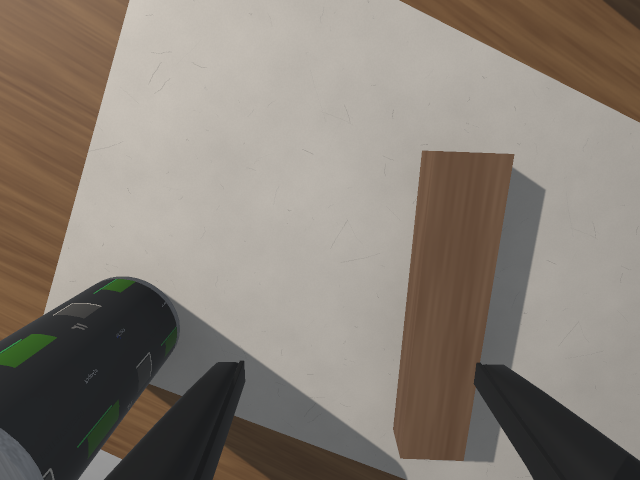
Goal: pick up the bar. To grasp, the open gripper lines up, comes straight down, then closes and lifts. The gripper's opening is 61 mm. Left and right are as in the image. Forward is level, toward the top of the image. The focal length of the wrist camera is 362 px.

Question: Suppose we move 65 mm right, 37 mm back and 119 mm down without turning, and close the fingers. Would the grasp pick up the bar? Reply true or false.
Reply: true

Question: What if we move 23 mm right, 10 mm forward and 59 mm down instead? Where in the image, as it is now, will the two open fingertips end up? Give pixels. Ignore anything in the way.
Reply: (328, 265) and (475, 266)

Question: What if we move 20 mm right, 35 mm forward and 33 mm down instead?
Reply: (321, 218) and (506, 219)

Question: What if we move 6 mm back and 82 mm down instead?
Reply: (280, 281) and (405, 282)

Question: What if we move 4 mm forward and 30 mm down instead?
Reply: (262, 307) and (440, 308)

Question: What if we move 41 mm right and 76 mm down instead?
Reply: (366, 274) and (496, 275)

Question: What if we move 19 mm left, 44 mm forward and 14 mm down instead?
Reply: (179, 200) and (400, 201)

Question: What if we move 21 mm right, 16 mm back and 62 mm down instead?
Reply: (323, 319) and (461, 320)

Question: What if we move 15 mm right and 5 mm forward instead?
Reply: (301, 354) and (534, 356)
